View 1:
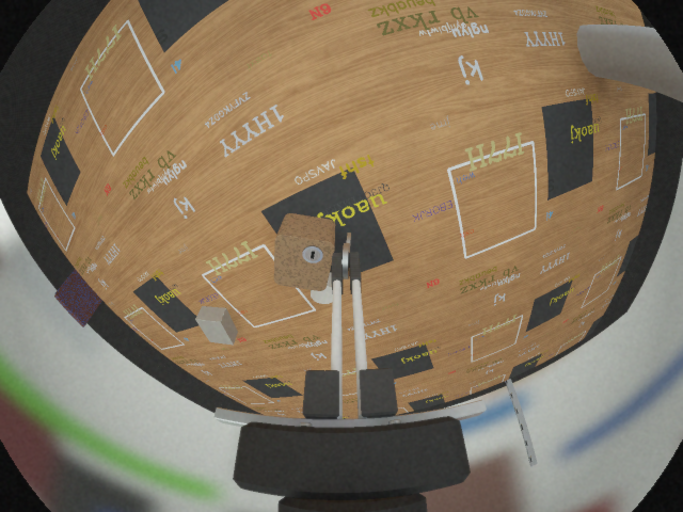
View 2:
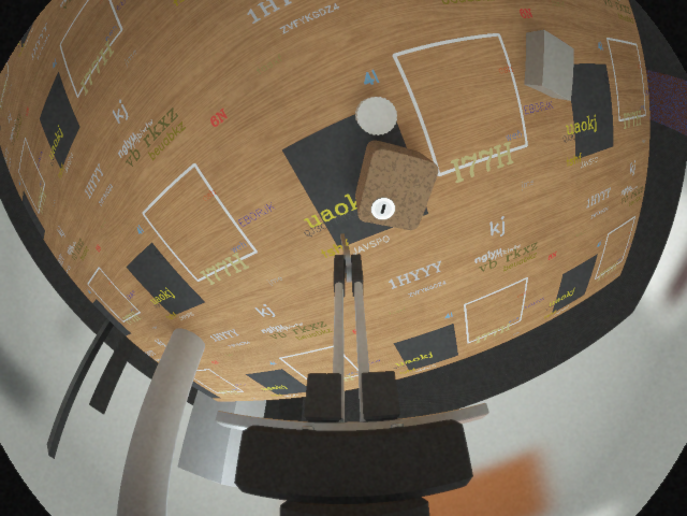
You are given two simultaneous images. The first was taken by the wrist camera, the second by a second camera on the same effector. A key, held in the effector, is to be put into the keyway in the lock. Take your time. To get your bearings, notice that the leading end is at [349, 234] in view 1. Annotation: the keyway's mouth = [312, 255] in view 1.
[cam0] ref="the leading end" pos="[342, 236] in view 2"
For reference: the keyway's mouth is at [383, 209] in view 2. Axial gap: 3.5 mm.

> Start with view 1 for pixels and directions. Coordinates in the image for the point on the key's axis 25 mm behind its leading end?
[347, 251]

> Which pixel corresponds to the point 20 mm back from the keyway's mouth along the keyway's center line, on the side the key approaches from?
[310, 268]

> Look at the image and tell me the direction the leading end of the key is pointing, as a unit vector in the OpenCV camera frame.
[0.08, -0.58, 0.81]

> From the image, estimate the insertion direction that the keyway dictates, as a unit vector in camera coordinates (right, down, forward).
[-0.01, -0.60, 0.80]

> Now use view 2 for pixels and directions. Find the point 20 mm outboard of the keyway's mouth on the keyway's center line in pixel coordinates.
[387, 220]

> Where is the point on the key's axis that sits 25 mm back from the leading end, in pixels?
[345, 253]

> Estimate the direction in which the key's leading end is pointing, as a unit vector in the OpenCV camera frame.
[-0.10, -0.60, 0.79]

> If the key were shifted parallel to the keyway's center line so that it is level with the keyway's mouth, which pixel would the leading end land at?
[342, 234]

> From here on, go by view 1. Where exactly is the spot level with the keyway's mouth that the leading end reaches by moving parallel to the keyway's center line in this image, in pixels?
[349, 232]

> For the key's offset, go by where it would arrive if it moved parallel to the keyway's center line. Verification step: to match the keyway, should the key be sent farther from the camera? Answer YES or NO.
YES

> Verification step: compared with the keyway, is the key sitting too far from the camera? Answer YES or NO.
NO

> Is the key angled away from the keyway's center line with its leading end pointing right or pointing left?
right

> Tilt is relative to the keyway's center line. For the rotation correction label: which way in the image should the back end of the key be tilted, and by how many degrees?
Right, 5°

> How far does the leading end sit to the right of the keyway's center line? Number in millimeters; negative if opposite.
31.9

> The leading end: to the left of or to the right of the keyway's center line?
right

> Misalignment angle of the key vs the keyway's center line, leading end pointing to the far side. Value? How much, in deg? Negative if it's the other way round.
1

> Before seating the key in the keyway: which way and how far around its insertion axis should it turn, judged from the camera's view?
clockwise 13°

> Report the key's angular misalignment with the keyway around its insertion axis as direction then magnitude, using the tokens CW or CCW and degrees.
CCW 13
